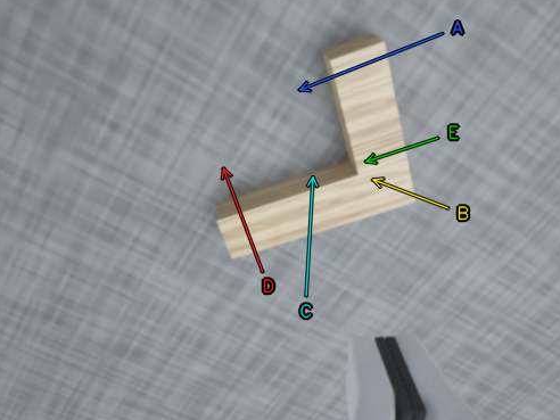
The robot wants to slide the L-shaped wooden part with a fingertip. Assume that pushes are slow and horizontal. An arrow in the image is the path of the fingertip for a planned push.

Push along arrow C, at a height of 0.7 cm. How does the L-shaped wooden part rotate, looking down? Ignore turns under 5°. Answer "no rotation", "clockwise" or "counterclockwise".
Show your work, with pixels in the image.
The push goes from (306, 295) to (313, 177).
In the image, it goes mostly up.
The center of mass is at (330, 169).
The push's line passes left of the center of mass.
Pushing up, left of the center of mass, turns it clockwise.
Answer: clockwise
